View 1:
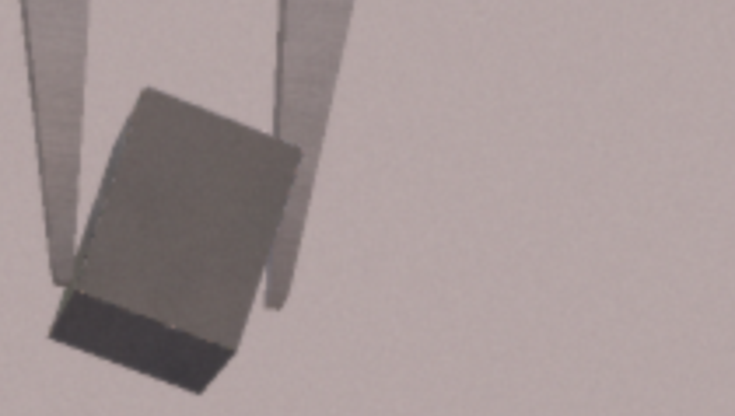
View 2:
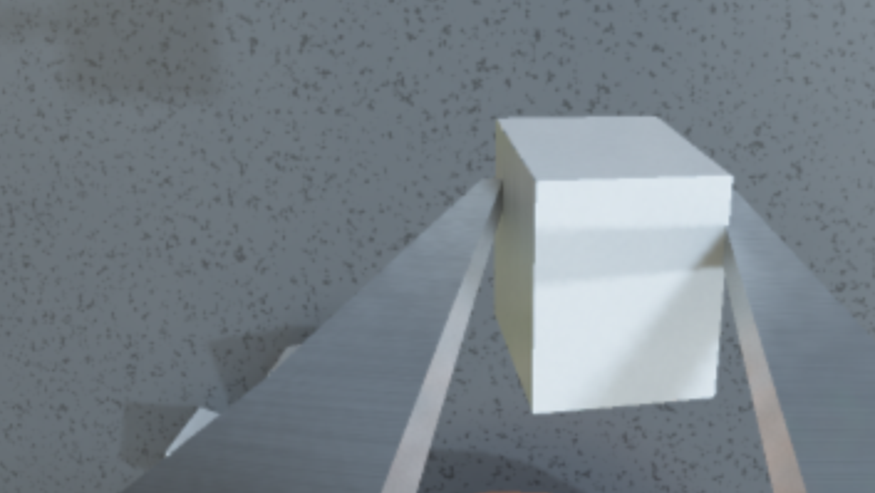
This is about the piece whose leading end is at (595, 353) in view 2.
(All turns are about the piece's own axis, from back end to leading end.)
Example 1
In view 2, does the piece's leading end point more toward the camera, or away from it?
Away

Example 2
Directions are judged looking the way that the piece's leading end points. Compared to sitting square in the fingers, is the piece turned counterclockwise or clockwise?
Counterclockwise

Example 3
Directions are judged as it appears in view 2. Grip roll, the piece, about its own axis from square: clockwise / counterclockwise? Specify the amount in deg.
15 degrees counterclockwise

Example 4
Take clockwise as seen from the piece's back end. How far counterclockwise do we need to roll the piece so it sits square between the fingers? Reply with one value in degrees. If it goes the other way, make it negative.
-15

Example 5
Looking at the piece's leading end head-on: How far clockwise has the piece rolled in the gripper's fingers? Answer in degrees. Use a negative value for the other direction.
+15
